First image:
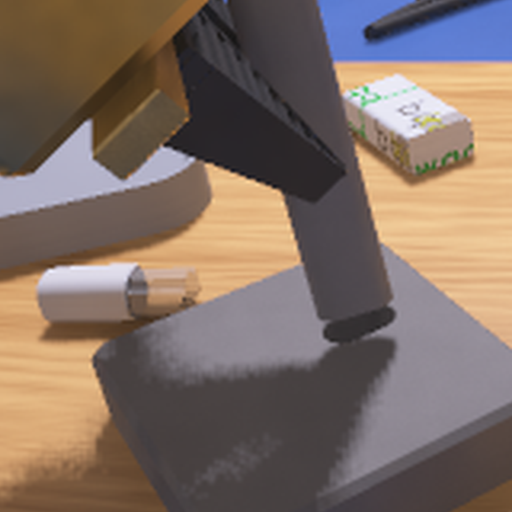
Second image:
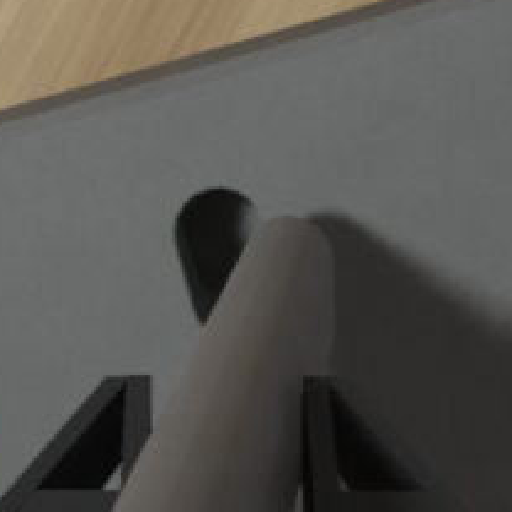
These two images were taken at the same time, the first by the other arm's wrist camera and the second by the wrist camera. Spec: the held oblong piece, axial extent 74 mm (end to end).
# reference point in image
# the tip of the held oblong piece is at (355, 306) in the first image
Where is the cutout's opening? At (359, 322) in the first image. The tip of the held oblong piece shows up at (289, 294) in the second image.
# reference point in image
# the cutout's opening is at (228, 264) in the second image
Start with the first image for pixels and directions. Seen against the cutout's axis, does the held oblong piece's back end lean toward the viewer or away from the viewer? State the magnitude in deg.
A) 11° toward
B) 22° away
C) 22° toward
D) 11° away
D
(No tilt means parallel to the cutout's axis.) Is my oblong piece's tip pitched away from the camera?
No.
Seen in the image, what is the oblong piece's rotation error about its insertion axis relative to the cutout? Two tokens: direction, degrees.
clockwise 16
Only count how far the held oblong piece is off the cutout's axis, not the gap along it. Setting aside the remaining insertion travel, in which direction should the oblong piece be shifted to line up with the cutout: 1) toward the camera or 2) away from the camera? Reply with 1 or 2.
2
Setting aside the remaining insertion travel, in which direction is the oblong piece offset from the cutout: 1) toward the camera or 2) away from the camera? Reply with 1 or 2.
1
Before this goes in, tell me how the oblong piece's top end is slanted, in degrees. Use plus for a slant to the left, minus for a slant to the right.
+4°
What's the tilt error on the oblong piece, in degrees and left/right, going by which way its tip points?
4° right
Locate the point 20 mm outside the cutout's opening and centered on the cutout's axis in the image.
(345, 247)
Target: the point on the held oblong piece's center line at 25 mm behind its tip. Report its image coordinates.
(326, 199)
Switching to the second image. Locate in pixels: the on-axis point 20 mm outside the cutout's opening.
(232, 319)
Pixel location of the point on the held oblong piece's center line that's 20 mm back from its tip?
(262, 369)
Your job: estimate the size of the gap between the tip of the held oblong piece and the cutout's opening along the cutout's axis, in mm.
8.8
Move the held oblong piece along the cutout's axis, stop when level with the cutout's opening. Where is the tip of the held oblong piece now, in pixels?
(283, 271)
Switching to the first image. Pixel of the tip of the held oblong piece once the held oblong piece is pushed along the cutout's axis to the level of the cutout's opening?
(361, 339)
